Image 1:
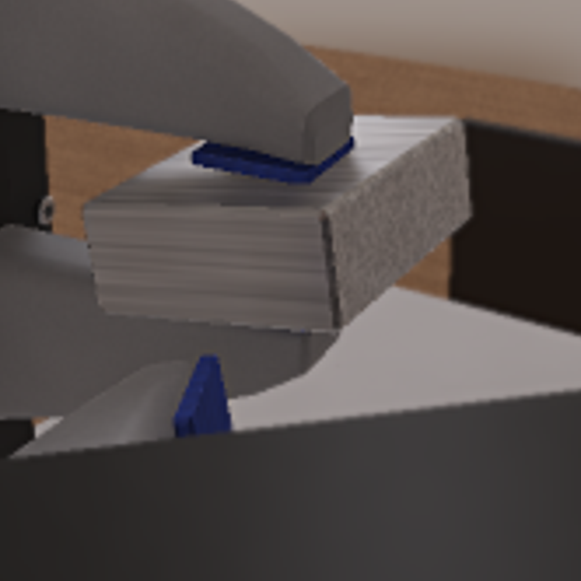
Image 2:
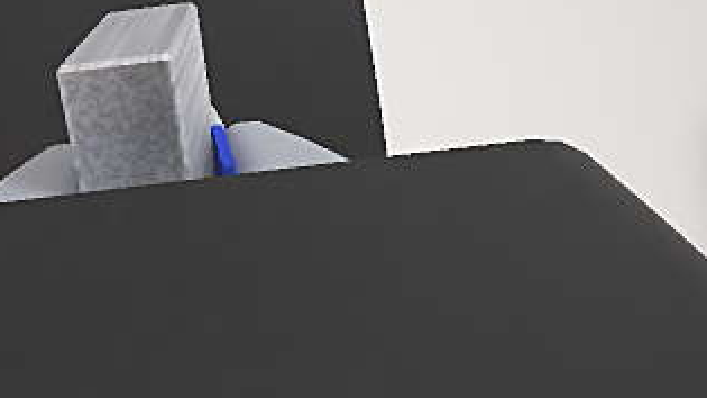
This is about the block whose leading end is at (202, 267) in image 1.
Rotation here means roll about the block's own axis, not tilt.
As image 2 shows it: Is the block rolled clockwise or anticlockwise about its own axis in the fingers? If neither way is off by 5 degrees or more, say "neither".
Clockwise
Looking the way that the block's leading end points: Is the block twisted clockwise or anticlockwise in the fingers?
Clockwise
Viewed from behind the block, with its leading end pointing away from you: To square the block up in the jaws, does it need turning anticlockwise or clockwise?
Anticlockwise
